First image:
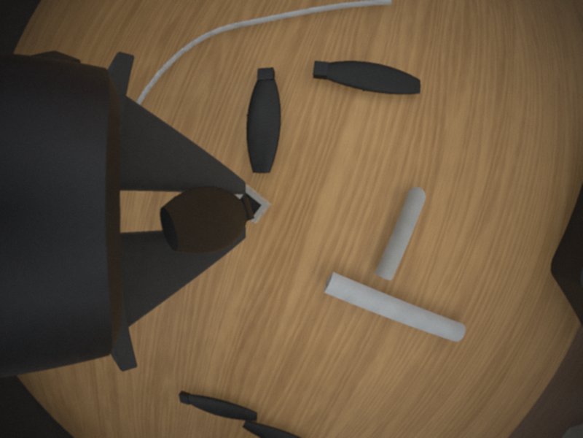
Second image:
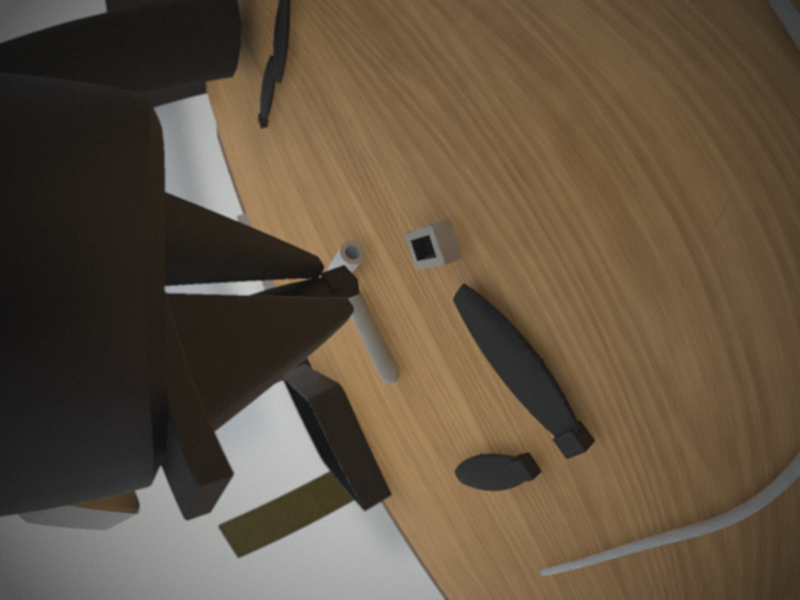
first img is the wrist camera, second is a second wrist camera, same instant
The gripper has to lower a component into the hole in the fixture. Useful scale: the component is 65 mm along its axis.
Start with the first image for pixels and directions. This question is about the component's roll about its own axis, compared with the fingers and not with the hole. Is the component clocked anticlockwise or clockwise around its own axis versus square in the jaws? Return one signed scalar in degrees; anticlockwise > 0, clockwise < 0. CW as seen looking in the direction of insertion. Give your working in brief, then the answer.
Across its tip, its midline runs from (242, 199) to (249, 219)
Square in the fingers, that would run from (245, 199) to (246, 219)
So it's rolled about 17° anticlockwise
So: 17
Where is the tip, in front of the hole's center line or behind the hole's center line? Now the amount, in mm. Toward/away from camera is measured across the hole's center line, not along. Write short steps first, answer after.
The first image: tip at (245, 209), hole at (249, 204)
The second image: tip at (352, 278), hole at (422, 248)
Let g be the gap along the axis, d the offset away from the first image's camera, and s the offset downward in the first image
s ≈ 2.7 mm
In the first image it looks 1.6 mm out along the axis: 0.28 g + 0.96 d - 0.03 s = 1.6
In the second image it looks 24.2 mm out along the axis: 0.83 g - 0.44 d + 0.34 s = 24.2
Solving: g = 25.1 mm, d = -5.6 mm
So: 5.6 mm in front
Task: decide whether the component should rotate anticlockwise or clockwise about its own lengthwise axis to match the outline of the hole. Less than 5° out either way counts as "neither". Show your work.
Across its tip, its midline runs from (242, 199) to (249, 219)
Matched to the hole, that would run from (238, 203) to (253, 216)
So it's rolled about 34° clockwise
So: Anticlockwise
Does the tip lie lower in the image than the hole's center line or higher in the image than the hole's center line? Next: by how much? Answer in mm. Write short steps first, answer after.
Tip at (245, 209), hole at (249, 204)
Gap along the axis ≈ 25.0 mm
Pushed straight in, it lands at (259, 208)
Its miss has a component of 5.0 px toward the bottom of the picture
Scale that way ≈ 1.83 px/mm
Offset = 5.0 / 1.83 = 2.7 mm
So: 2.7 mm lower
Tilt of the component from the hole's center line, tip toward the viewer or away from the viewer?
Away
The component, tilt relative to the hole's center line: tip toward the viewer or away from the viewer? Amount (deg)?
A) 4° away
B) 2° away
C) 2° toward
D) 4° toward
B
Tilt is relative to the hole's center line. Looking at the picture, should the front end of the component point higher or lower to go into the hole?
lower
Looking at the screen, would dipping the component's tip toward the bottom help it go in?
Yes
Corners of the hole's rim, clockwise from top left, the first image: (245, 192), (260, 205), (253, 215), (238, 202)
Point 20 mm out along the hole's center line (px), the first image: (237, 204)
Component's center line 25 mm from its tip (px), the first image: (227, 214)
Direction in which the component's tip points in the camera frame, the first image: [0.09, -0.10, 0.99]
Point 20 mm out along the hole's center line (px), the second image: (371, 267)
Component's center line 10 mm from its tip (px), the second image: (323, 289)
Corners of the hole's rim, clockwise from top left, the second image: (411, 241), (429, 235), (435, 256), (417, 260)
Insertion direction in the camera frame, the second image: [0.81, -0.35, 0.46]
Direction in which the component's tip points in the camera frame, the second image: [0.84, -0.35, 0.42]
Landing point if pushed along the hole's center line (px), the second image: (414, 255)
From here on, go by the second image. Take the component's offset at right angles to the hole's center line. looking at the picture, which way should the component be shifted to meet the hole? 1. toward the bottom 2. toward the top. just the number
2
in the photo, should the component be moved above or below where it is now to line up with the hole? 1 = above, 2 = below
1
